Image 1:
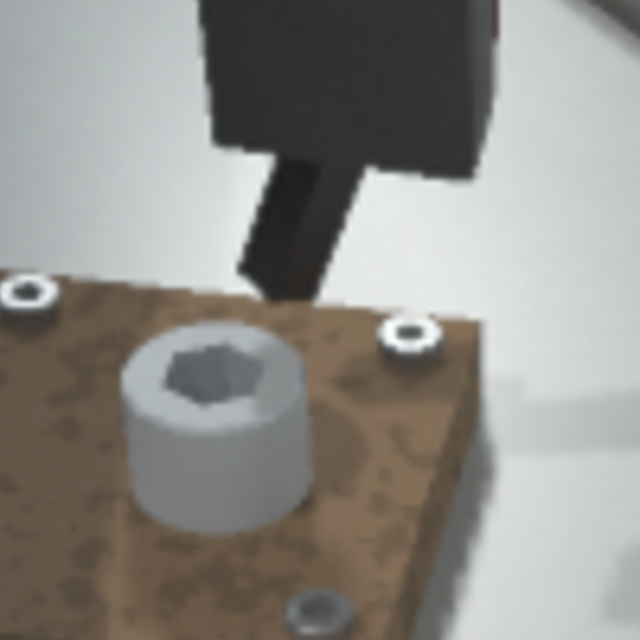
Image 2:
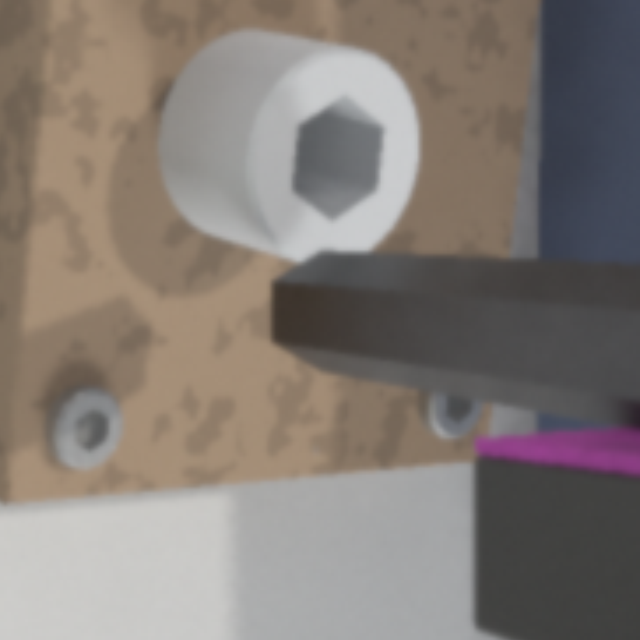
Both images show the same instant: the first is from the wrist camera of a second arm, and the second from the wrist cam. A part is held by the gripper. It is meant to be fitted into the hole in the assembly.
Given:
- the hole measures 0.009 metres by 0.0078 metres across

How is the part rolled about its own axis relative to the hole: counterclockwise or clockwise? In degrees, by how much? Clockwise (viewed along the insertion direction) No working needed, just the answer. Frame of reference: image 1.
1 degree counterclockwise

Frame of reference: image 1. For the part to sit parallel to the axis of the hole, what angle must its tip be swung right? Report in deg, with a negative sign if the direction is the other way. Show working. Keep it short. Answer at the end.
Tip at (280,272)
10 mm back along its center line: (308,194)
If it were straight, that would be at (273,172)
The difference has a component of 32.9 px right
At about 12.26 px/mm, that's 32.9 / 12.26 = 2.7 mm
Its rear end leans asin(2.7 / 10) = 16° that way, so its tip points left
Answer: 16

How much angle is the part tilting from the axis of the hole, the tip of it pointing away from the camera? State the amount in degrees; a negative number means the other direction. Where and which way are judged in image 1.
15

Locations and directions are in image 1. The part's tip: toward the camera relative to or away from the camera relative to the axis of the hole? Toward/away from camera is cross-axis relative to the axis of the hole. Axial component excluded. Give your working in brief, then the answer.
Image 1: tip at (280,272), hole at (213,374)
Image 2: tip at (318,310), hole at (338,158)
Let g be the gap along the axis, d the offset away from image 1's camera, and s the offset to the right in image 1
s ≈ 6.1 mm
In image 1 it looks 8.2 mm out along the axis: 0.8 g + 0.6 d - 0.01 s = 8.2
In image 2 it looks 10.2 mm across the axis (down is positive): 0.9 d + 0.44 s = 10.2
Solving: g = 4.1 mm, d = 8.4 mm
Answer: away
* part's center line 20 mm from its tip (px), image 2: (432,323)
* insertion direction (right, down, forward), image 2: [-0.59, -0.16, 0.79]
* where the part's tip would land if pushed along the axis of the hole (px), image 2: (282,298)
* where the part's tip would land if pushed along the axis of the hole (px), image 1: (282,310)

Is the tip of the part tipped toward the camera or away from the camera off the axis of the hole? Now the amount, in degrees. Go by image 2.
21 degrees away

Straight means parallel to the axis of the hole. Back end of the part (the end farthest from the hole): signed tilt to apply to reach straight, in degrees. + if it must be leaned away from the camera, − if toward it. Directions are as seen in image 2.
21°

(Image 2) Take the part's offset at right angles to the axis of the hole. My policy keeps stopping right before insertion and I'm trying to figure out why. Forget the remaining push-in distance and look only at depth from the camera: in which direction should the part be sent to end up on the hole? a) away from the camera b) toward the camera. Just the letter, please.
a

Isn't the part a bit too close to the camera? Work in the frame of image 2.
Yes
